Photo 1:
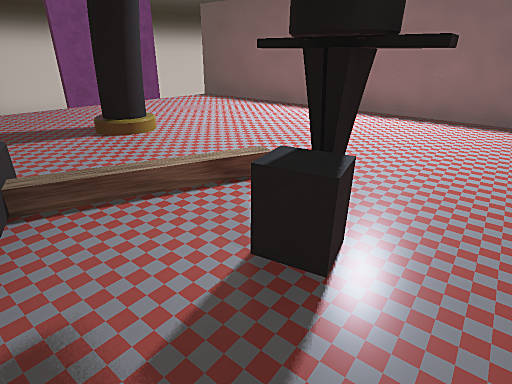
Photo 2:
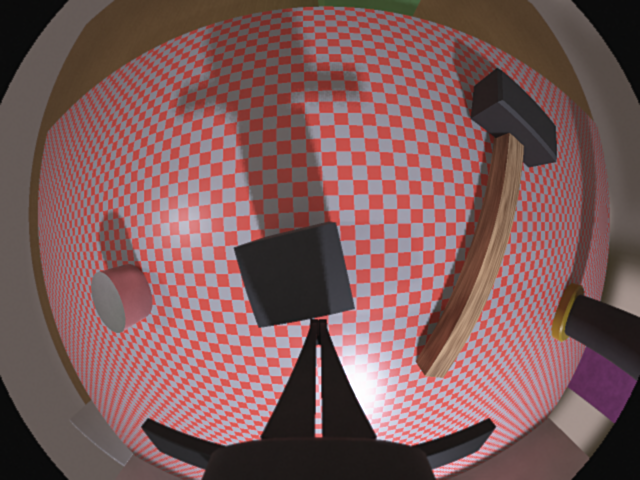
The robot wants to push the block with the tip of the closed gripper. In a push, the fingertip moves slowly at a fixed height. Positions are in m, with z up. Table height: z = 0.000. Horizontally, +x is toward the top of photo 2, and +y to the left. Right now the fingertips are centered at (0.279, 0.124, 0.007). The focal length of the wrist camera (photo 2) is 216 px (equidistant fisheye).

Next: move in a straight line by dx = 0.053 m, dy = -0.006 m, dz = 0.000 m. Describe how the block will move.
It slides, and turns counterclockwise by about 40° (seen from above).

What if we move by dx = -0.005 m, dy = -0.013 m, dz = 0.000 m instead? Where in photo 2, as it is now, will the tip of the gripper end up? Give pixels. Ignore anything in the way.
(337, 329)
